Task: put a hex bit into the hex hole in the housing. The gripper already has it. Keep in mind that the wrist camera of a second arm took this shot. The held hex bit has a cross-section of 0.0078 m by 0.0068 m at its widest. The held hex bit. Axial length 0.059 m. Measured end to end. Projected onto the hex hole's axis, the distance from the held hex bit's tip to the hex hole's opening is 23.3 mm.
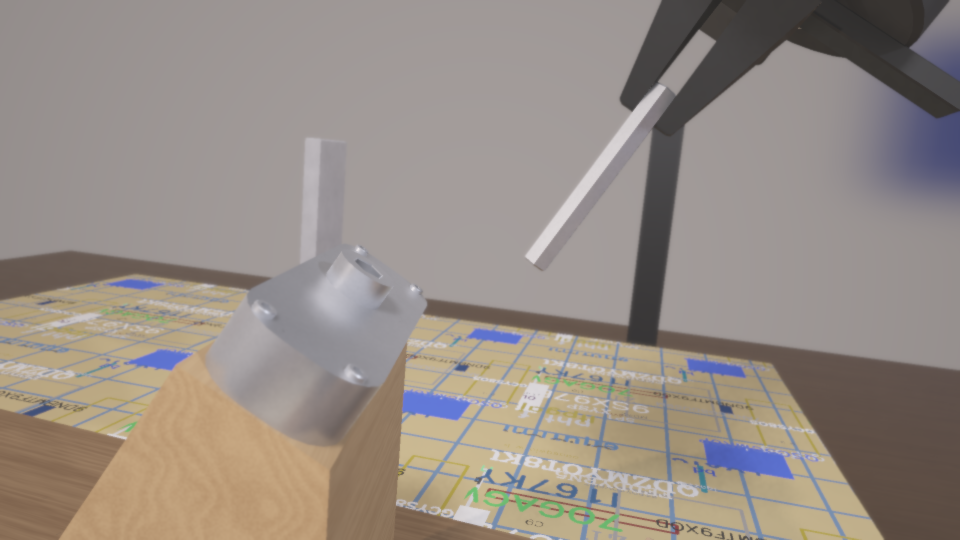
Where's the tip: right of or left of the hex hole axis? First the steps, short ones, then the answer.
Tip at [534, 264], hex hole at [368, 267]
Gap along the axis ≈ 23.3 mm
Pushed straight in, it lands at [485, 329]
Its miss has a component of 130.5 px right
Scale that way ≈ 3.71 px/mm
Offset = 130.5 / 3.71 = 35.2 mm
=> right
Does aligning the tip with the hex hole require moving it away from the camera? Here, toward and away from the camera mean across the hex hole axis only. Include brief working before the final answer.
Tip at [534, 264], hex hole at [368, 267]
Gap along the axis ≈ 23.3 mm
Pushed straight in, it lands at [485, 329]
Its miss has a component of 18.7 px away from the camera
Scale that way ≈ 0.85 px/mm
Offset = 18.7 / 0.85 = 22.0 mm
=> no
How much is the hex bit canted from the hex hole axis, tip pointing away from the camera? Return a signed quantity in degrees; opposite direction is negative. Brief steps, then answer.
If it were straight, the hex bit would be seen about 84° from end-on
It's seen about 84° from end-on
Its back end leans 84 - 84 = 0°
=> 0
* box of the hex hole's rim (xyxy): [355, 258, 381, 277]
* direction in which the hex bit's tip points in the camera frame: [-0.59, 0.80, 0.15]
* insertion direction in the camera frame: [-0.59, 0.80, 0.15]
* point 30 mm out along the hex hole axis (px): [436, 170]
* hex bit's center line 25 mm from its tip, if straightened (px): [588, 192]
